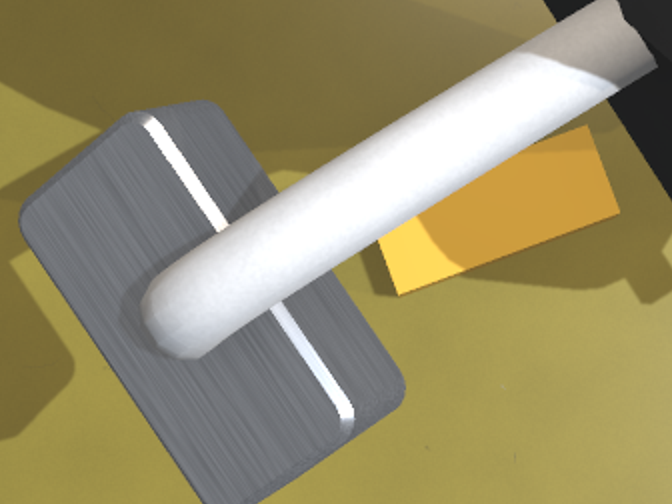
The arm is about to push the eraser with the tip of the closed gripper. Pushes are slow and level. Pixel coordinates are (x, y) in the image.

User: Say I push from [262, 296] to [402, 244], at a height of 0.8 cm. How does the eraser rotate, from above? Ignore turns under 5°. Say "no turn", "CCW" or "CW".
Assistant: no turn
